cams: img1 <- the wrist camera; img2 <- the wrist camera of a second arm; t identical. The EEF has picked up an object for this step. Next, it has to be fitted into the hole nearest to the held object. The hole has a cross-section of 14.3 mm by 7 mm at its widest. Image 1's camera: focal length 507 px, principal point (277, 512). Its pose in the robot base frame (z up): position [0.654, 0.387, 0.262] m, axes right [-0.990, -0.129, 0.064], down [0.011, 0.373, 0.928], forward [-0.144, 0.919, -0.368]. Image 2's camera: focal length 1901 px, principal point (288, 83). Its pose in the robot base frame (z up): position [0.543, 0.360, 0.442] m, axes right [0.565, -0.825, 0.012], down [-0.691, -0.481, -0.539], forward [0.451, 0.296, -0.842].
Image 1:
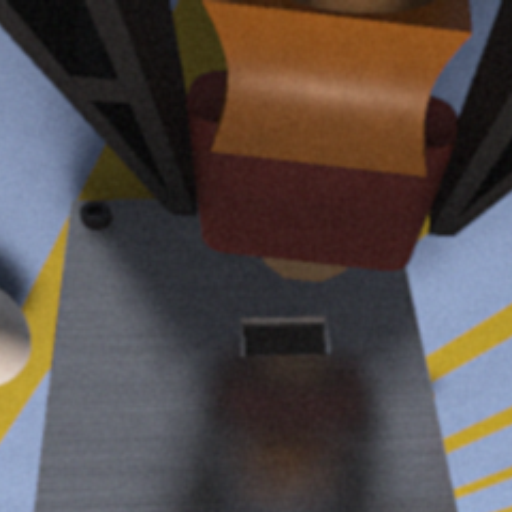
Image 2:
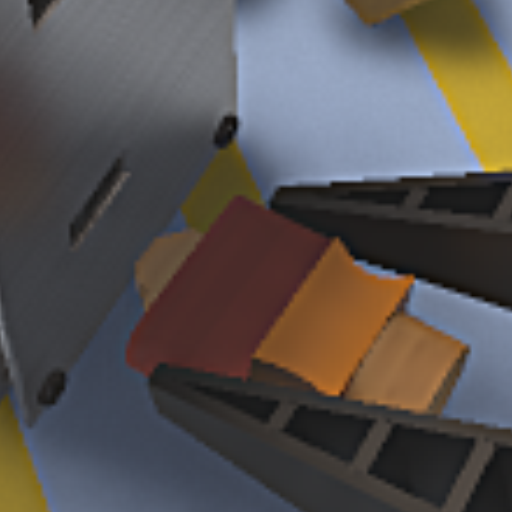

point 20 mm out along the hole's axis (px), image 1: (292, 235)
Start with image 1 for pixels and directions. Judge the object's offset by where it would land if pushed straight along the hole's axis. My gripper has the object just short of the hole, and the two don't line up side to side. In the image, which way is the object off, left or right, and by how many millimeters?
Right, 2.1 mm
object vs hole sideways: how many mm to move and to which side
2.1 mm, left
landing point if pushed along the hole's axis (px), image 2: (92, 229)
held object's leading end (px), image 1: (303, 274)
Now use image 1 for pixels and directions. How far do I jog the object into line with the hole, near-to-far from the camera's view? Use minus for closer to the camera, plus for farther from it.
-4.9 mm
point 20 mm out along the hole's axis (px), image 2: (219, 260)
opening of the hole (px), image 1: (284, 336)
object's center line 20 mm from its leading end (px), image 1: (319, 143)
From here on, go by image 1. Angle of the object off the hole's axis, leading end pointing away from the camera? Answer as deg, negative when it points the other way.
-1
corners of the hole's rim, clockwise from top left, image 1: (243, 321), (323, 319), (327, 351), (244, 353)
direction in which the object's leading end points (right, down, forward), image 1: [-0.06, 0.38, 0.92]
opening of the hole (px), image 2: (100, 199)
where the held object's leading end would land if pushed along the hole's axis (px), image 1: (298, 315)
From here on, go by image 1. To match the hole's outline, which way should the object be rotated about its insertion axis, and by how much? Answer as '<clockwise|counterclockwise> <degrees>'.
counterclockwise 9
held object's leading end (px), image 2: (145, 256)
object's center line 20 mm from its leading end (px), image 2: (264, 321)
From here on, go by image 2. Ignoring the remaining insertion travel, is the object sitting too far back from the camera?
Yes.
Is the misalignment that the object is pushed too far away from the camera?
Yes
